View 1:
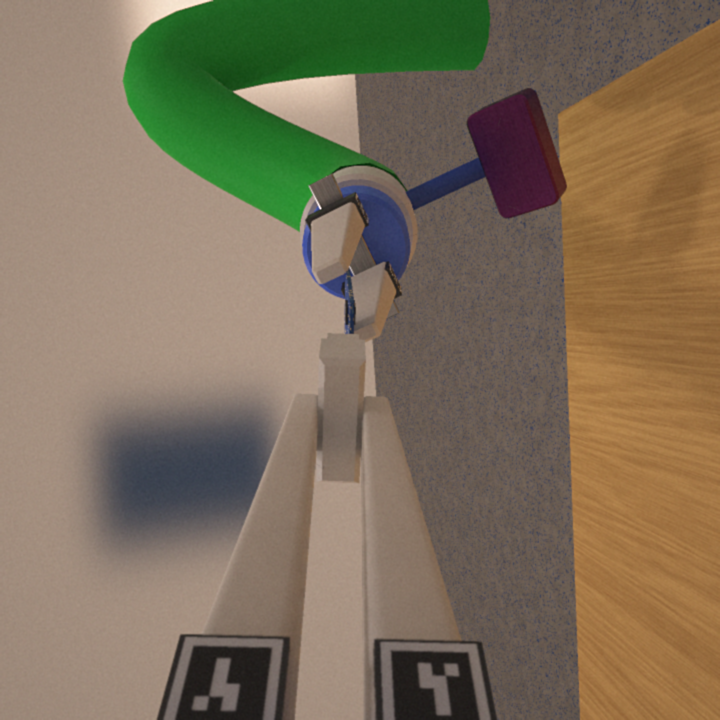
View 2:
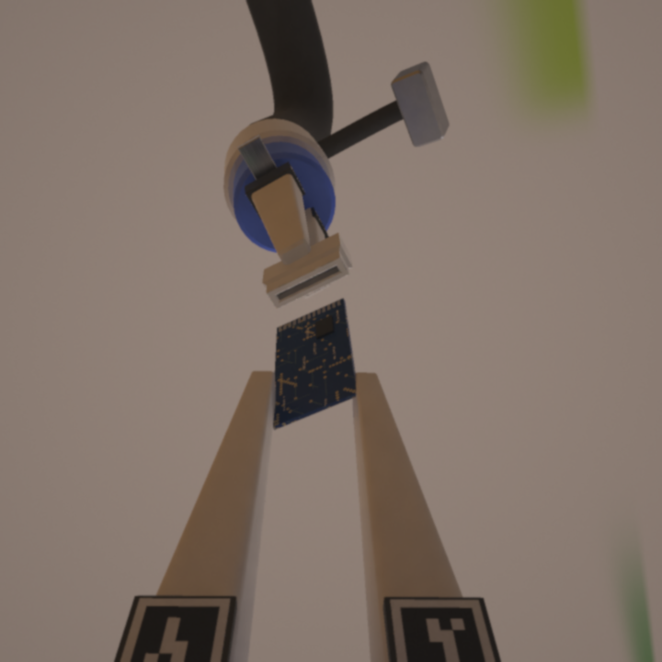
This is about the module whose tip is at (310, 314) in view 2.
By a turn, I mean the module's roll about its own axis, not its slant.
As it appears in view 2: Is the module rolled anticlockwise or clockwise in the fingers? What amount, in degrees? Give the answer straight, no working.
28 degrees anticlockwise
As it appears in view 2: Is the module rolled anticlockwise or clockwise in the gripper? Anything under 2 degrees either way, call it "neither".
Anticlockwise
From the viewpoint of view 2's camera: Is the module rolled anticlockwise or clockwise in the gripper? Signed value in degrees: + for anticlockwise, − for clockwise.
+28
